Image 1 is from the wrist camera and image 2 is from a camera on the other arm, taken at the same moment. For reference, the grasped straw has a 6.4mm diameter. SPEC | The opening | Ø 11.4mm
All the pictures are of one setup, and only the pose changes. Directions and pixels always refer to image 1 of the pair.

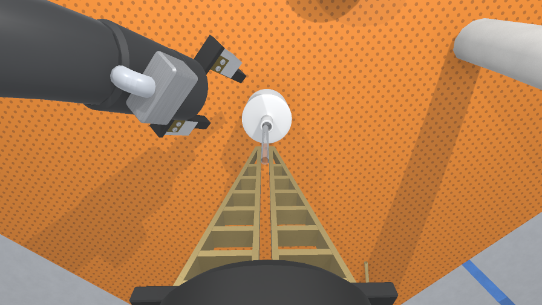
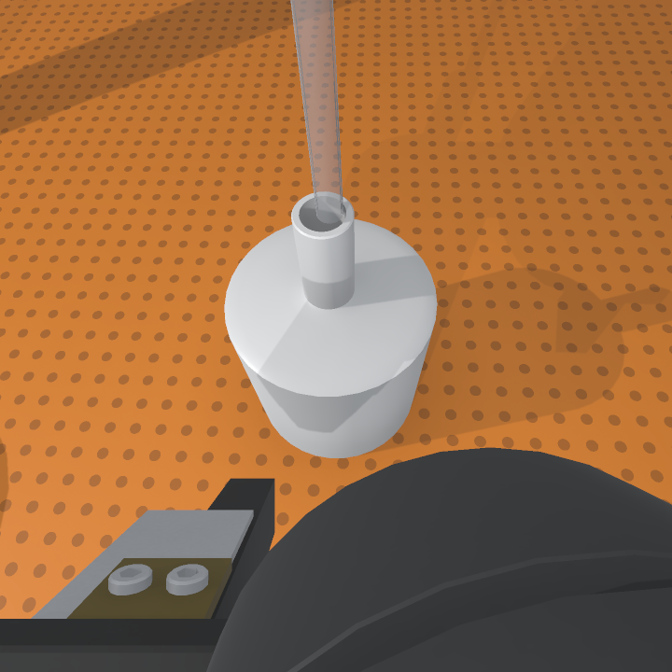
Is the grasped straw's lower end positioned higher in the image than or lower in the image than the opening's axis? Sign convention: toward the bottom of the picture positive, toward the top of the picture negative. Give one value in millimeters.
1.0

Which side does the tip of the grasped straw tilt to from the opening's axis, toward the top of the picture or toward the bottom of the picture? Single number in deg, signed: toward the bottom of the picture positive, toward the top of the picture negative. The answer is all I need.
1

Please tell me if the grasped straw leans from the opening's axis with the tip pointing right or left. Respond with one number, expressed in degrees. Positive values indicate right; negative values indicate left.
0

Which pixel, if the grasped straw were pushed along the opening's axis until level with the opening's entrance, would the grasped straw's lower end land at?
(265, 127)

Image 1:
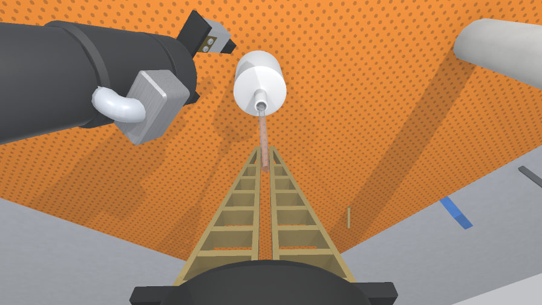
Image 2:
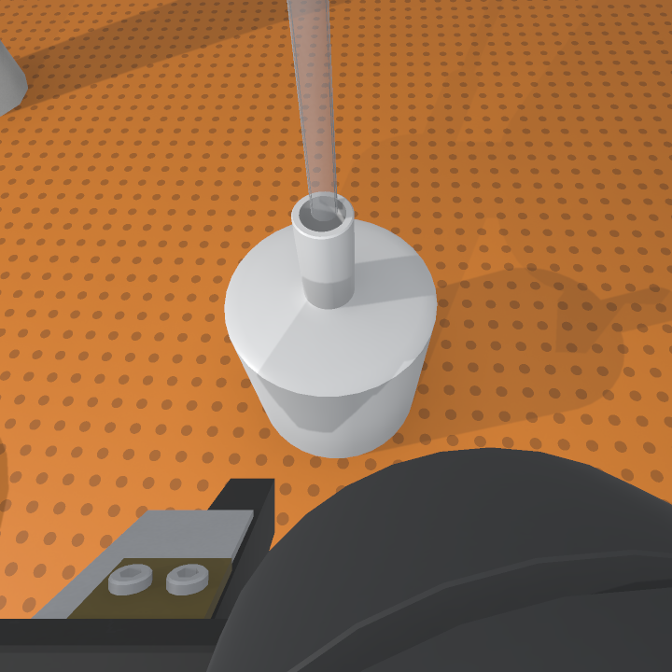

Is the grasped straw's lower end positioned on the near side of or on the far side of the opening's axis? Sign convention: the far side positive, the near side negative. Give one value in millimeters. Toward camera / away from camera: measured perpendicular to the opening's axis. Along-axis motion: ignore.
0.6

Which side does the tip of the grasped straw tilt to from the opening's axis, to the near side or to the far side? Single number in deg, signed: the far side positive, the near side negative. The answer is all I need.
0

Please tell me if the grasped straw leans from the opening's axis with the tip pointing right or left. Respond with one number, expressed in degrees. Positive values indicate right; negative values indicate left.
0

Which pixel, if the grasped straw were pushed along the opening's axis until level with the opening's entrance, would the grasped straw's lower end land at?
(261, 107)

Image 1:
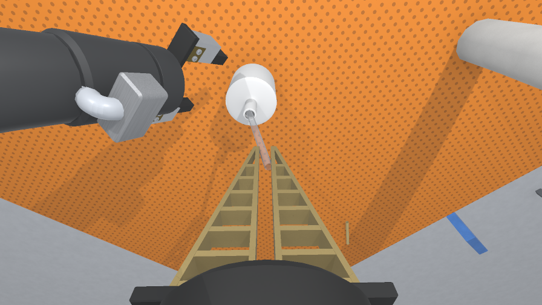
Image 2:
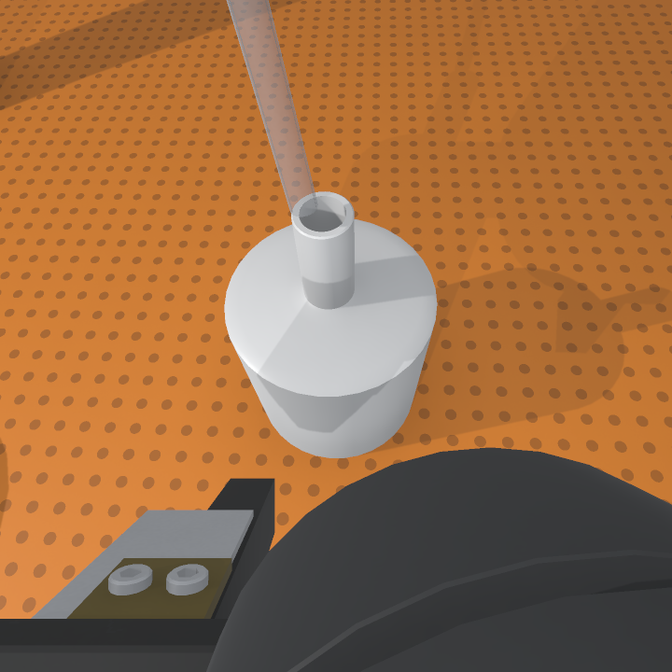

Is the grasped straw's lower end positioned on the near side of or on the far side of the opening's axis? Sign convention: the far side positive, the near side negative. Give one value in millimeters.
-4.9

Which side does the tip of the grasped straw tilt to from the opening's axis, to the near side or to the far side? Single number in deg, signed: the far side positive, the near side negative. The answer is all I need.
2

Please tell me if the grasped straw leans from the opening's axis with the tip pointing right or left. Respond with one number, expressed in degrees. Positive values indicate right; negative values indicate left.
-11

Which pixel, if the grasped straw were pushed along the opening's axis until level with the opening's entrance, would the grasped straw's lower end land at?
(249, 110)

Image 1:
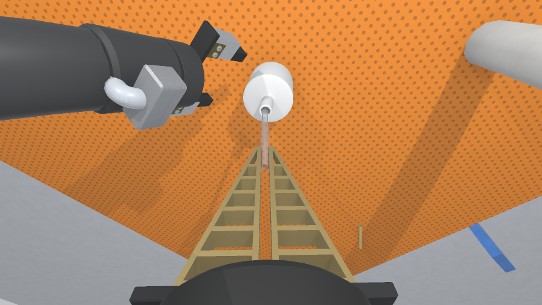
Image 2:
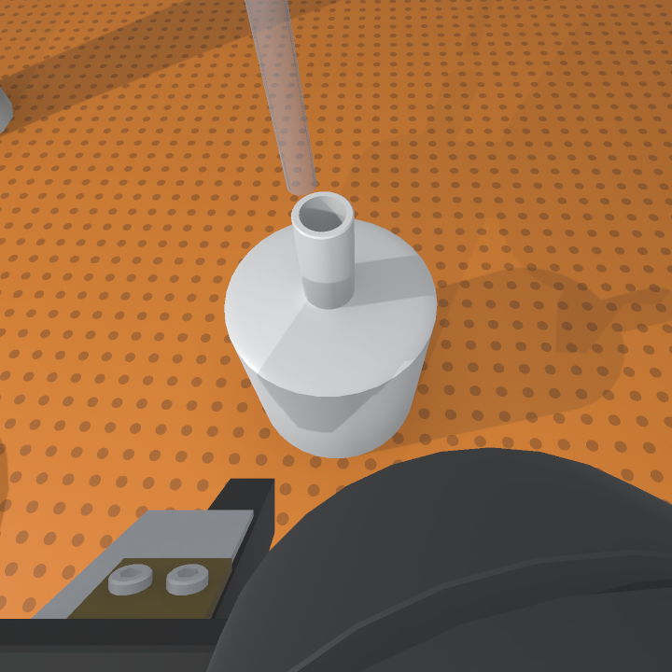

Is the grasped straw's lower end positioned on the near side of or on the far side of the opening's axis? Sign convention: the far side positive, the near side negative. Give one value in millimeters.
-4.5

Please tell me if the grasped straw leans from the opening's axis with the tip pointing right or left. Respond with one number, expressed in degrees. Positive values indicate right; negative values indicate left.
-5

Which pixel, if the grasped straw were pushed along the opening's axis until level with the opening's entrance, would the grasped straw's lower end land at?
(265, 107)
